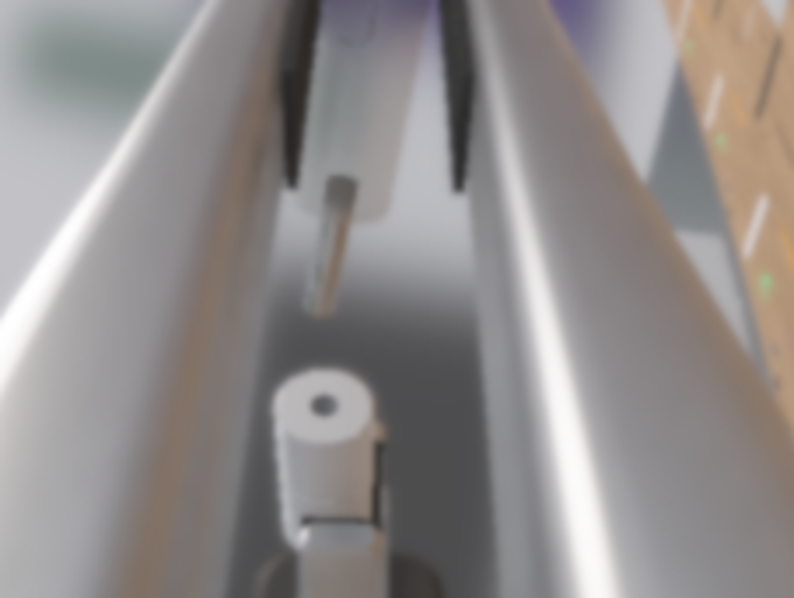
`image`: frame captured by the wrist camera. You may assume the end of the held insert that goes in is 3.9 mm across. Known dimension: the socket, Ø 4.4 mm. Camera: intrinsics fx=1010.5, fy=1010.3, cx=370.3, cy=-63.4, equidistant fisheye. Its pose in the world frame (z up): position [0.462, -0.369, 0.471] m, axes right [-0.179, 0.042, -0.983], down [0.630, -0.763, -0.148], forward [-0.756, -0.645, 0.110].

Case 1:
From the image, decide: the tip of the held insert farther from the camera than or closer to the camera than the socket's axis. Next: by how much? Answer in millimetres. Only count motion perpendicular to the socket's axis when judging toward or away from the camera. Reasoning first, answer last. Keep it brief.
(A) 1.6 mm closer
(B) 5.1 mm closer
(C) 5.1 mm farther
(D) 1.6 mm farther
Tip at (318, 309), socket at (324, 405)
Gap along the axis ≈ 26.8 mm
Pushed straight in, it lands at (321, 432)
Its miss has a component of 27.2 px closer to the camera
Scale that way ≈ 5.34 px/mm
Offset = 27.2 / 5.34 = 5.1 mm
Final answer: B

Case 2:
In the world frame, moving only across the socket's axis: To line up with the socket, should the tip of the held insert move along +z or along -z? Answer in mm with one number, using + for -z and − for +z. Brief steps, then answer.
Move right ≈ 0.5 mm, along [-0.22, 0.01, -0.97]
Move farther from the camera ≈ 5.1 mm, along [-0.94, -0.25, 0.21]
z: 0.5 × -0.97 + 5.1 × 0.21 = 0.6 mm
Final answer: -0.6

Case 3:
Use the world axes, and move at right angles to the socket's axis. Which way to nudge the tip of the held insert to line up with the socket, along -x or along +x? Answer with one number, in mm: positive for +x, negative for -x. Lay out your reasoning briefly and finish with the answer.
Move right ≈ 0.5 mm, along [-0.22, 0.01, -0.97]
Move farther from the camera ≈ 5.1 mm, along [-0.94, -0.25, 0.21]
x: 0.5 × -0.22 + 5.1 × -0.94 = -4.9 mm
Final answer: -4.9

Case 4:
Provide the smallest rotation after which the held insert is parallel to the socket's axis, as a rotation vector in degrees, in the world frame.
[6, 3, -19]

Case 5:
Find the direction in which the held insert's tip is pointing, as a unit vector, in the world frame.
[0.55, -0.83, 0.05]

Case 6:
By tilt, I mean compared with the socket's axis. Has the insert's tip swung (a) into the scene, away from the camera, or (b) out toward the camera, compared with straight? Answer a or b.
b

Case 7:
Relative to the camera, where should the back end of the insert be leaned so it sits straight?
Toward the camera

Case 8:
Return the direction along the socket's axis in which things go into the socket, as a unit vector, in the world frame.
[0.24, -0.97, -0.07]
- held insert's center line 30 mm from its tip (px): (360, 85)
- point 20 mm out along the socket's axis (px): (322, 316)
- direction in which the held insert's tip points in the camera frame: [-0.18, 0.98, 0.13]
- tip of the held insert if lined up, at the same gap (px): (322, 280)
